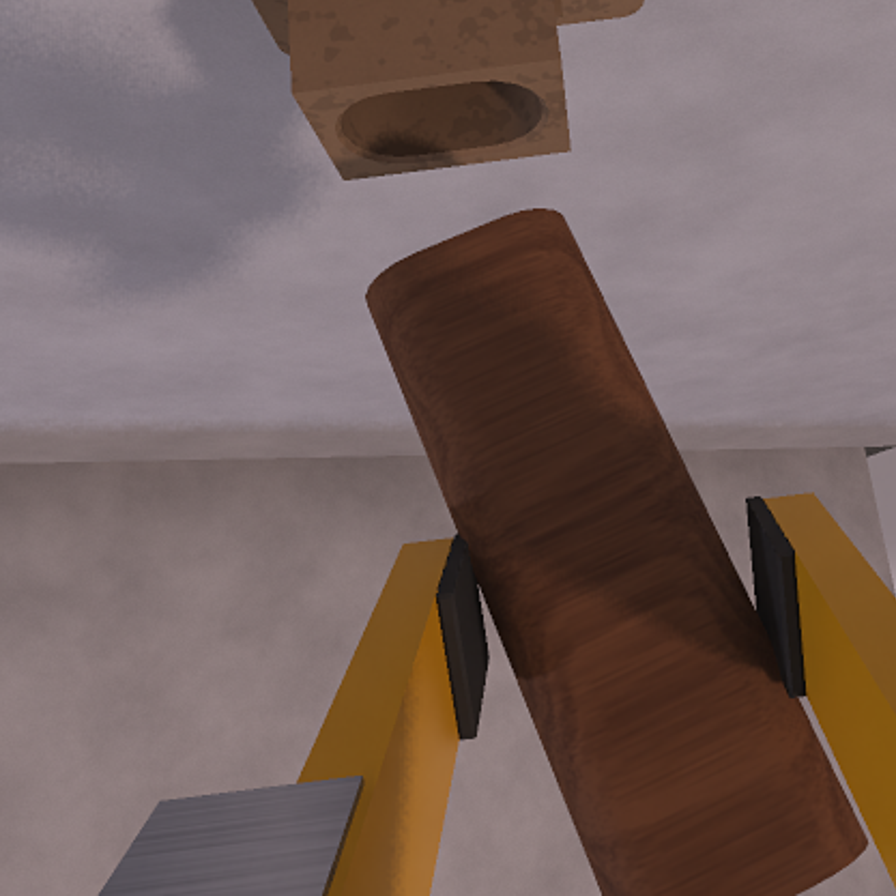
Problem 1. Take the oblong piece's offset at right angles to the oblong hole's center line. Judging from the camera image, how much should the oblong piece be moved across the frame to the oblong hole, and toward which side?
1.9 mm toward the left
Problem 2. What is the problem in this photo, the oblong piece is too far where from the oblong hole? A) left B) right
B
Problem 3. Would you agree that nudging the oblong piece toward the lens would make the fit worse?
Yes
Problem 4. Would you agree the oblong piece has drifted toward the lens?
Yes
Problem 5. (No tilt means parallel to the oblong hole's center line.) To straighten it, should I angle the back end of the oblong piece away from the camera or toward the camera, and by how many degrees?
Away from the camera, 4 degrees
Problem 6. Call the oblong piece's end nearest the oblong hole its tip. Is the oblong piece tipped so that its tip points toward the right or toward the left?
Its tip points toward the left.
